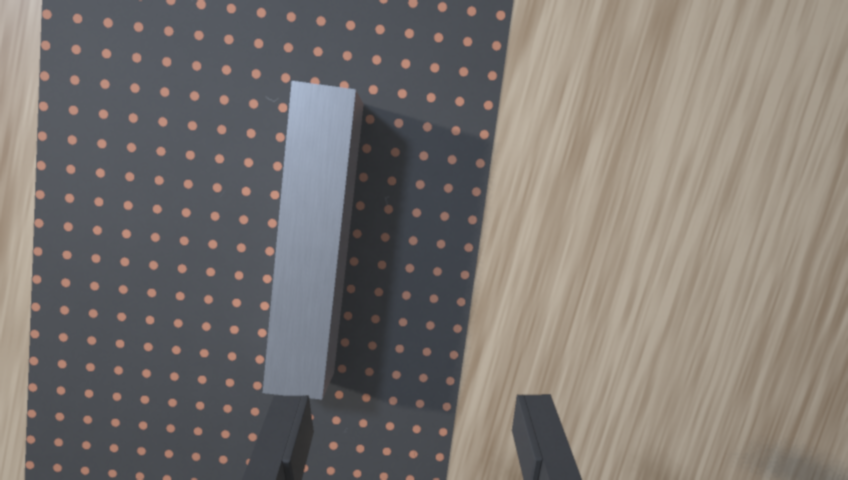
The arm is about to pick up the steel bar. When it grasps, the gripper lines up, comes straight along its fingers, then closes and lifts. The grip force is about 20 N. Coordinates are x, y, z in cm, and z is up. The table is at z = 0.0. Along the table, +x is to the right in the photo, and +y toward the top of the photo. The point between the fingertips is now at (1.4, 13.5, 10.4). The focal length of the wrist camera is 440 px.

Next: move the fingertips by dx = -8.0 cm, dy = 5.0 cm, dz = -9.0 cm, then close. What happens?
A finger hits the steel bar on the way in.

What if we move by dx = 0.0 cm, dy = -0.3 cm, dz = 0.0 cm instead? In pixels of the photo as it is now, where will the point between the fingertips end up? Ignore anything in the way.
(413, 420)

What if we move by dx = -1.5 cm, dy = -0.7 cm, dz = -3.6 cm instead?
(374, 383)

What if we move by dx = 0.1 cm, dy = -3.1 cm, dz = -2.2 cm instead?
(417, 462)

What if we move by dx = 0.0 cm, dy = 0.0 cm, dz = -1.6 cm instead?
(413, 389)

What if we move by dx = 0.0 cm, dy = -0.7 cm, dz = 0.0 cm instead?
(413, 432)
